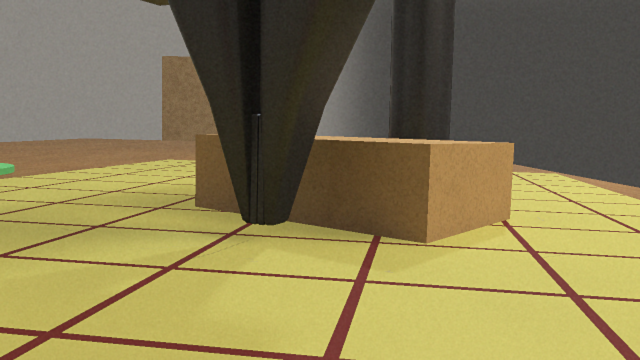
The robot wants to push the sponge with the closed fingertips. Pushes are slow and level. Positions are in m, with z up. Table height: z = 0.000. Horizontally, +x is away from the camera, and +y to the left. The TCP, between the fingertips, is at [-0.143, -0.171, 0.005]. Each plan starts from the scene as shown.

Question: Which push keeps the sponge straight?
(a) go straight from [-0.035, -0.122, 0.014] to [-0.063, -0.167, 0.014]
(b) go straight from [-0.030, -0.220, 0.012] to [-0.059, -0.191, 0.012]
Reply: (a)

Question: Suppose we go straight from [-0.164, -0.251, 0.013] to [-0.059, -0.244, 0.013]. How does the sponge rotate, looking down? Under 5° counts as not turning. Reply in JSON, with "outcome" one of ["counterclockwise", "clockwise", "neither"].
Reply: {"outcome": "counterclockwise"}

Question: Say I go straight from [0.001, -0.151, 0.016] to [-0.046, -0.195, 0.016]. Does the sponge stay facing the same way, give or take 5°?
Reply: No

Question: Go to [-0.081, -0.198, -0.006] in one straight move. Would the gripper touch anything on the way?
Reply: Yes.

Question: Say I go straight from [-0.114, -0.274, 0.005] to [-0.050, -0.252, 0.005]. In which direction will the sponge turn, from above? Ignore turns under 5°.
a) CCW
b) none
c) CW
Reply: a

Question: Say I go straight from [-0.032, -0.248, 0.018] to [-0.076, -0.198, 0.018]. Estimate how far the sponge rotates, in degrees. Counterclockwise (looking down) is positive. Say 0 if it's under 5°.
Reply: 15
